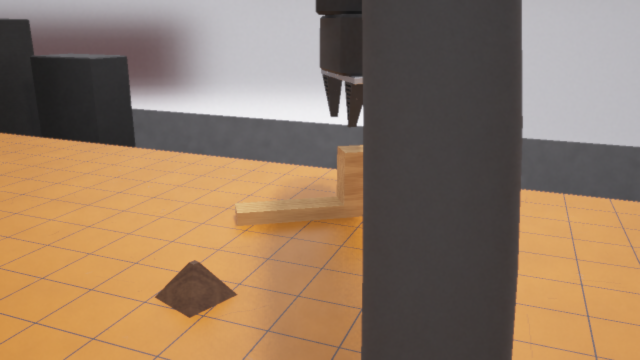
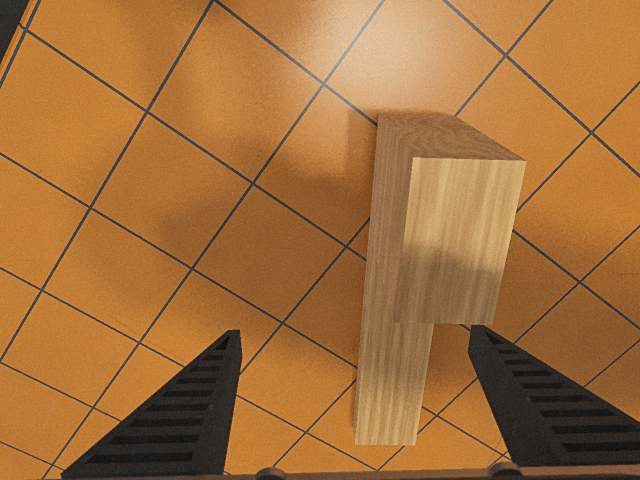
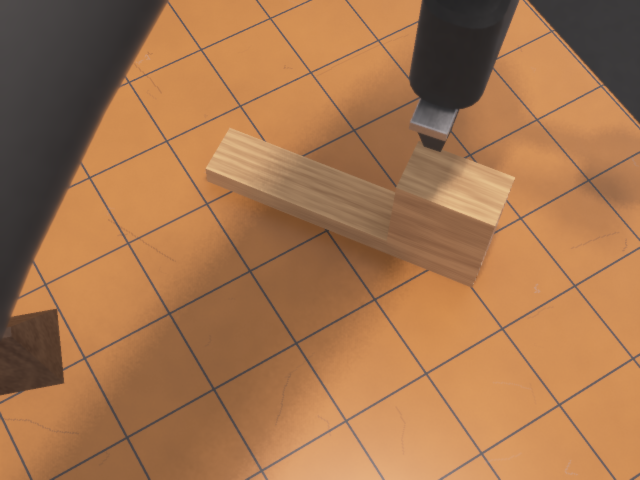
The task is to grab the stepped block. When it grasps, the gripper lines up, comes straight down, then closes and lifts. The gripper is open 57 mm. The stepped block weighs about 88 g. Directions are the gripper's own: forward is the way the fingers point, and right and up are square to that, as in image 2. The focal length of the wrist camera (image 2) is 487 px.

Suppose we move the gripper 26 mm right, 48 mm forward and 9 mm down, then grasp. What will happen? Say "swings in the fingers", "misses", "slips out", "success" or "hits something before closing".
success

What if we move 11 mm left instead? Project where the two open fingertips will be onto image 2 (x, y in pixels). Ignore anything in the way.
(195, 344) and (424, 339)

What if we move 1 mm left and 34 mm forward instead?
(251, 277) and (433, 274)

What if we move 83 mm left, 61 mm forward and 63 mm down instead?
(70, 384) and (208, 381)
